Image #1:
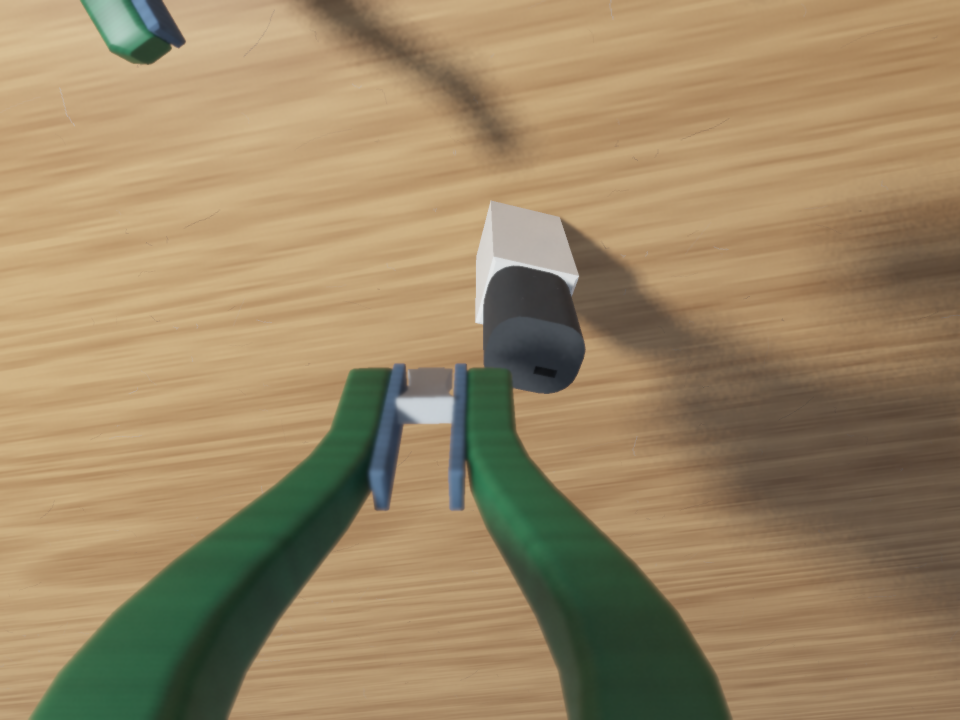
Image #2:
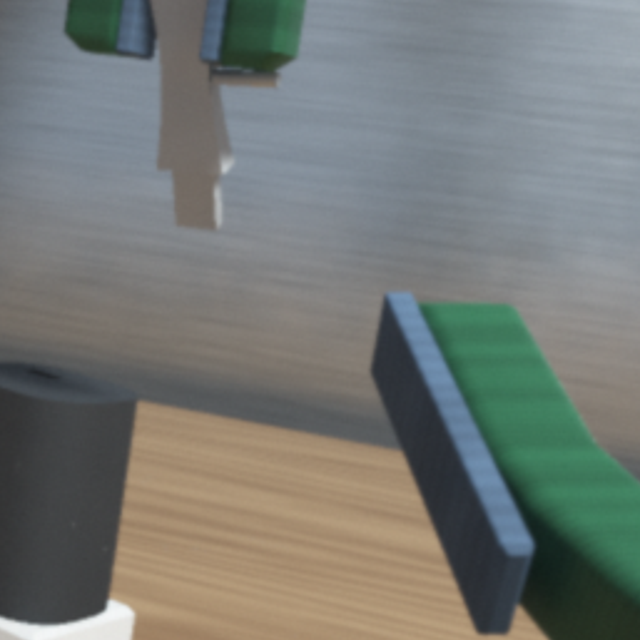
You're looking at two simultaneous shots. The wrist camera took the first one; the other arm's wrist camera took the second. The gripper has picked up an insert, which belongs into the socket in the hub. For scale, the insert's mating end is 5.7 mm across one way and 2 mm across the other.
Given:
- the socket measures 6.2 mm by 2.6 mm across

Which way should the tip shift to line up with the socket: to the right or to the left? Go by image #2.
Left
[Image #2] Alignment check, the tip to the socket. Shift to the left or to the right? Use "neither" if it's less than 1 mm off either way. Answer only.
Left
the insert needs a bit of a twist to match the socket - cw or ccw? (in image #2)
cw
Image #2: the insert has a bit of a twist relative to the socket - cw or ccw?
ccw
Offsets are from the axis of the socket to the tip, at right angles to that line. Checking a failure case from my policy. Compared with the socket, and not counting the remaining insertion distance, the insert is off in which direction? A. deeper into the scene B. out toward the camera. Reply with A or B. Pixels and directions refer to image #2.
B
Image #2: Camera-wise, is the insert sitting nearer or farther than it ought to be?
nearer
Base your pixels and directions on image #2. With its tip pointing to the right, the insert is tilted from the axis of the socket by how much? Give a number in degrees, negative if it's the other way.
12
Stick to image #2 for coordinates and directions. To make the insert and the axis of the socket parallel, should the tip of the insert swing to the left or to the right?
Left
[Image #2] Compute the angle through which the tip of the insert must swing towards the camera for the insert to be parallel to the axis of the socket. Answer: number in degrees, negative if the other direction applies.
21
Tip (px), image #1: (431, 371)
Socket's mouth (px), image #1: (545, 372)
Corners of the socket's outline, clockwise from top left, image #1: (535, 365), (557, 370), (554, 378), (532, 373)
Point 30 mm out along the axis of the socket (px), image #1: (556, 443)
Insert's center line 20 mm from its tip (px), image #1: (428, 390)
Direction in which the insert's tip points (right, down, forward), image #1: [-0.05, -0.15, 0.99]
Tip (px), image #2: (198, 225)
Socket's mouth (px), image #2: (41, 373)
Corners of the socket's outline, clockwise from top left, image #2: (21, 369), (32, 369), (62, 377), (51, 378)
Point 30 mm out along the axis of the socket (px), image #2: (67, 181)
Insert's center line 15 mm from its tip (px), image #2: (192, 117)
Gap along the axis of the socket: 28 mm
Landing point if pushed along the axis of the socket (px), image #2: (168, 430)
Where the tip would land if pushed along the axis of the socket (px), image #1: (438, 312)
